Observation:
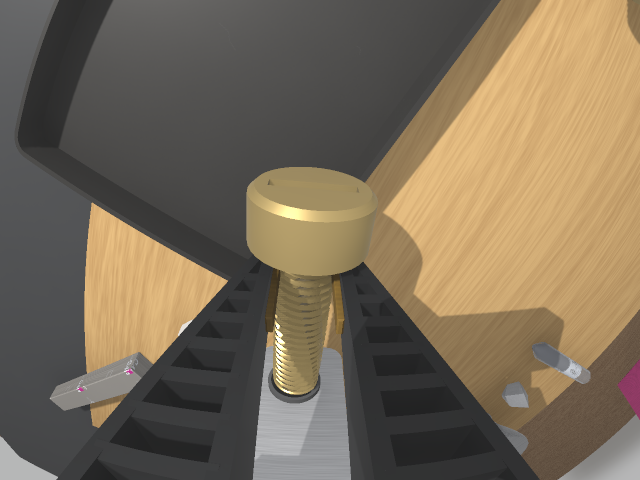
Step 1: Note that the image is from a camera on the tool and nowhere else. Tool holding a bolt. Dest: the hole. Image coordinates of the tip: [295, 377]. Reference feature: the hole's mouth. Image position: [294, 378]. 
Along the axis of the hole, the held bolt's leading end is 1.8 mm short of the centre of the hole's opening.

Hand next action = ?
Swing the bolt's rear end 2° left, pivoting on its tip. Shift the bolt 0.7 mm away from the camera. Then push it straight in.
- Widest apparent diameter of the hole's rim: 46 px
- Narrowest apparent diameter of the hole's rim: 35 px
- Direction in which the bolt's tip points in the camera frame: [-0.10, 0.87, 0.48]
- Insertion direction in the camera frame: [-0.06, 0.88, 0.46]
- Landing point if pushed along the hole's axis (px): [295, 380]
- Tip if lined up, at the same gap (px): [294, 376]
